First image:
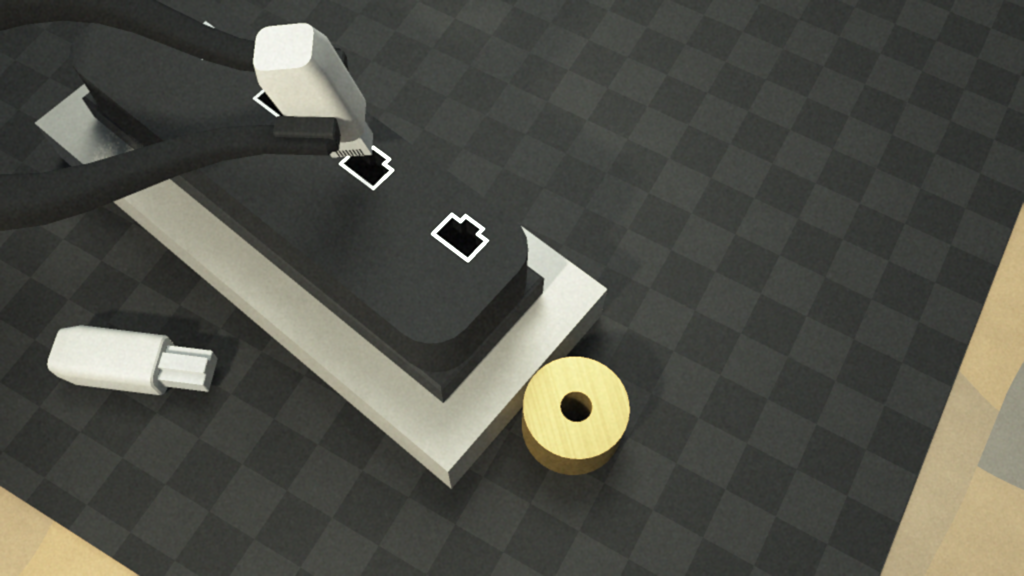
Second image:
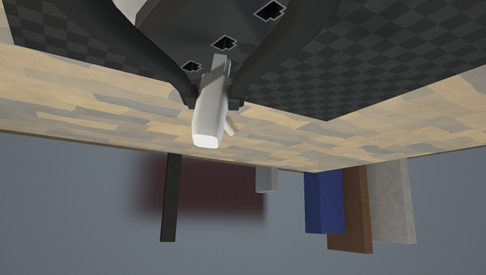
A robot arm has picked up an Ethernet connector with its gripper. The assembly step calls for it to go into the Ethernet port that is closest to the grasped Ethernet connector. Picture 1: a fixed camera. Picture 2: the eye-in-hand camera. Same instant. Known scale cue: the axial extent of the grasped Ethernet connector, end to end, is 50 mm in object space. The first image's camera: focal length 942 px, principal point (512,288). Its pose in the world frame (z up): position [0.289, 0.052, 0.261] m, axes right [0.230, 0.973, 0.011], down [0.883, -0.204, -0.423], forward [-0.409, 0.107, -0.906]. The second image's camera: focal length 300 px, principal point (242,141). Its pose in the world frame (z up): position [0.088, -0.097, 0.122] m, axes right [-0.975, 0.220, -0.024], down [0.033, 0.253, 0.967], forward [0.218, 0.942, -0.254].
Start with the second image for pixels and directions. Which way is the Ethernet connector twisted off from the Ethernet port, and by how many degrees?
Counterclockwise, 39°

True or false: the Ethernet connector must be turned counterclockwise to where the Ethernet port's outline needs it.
False

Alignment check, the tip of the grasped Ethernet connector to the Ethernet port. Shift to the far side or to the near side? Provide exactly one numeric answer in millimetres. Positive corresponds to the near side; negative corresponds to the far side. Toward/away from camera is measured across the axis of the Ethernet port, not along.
-2.0

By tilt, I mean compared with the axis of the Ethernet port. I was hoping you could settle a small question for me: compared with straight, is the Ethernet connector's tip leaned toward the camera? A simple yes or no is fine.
No

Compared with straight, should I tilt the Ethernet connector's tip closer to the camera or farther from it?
Closer to the camera.

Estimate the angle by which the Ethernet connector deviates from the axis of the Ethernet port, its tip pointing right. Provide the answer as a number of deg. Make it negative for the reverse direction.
6

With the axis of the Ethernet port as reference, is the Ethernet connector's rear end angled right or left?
Left
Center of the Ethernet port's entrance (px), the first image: (366,167)
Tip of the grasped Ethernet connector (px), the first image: (353,146)
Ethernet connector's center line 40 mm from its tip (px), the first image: (299,69)
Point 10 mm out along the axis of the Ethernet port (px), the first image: (361,148)
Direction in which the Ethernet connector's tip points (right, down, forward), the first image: [0.17, 0.33, 0.93]
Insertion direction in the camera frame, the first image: [-0.01, 0.42, 0.91]
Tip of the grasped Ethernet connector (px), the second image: (220,61)
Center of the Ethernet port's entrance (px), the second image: (223,43)
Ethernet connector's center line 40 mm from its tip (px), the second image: (208,124)
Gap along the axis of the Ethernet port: 12.7 mm
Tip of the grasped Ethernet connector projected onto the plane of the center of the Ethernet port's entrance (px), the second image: (221,40)
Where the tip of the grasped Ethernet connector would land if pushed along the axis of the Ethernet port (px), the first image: (359,170)

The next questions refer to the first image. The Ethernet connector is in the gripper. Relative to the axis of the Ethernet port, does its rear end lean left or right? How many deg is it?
Left, 12°

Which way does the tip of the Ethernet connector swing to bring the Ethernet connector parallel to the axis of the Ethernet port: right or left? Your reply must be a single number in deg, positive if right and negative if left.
-12
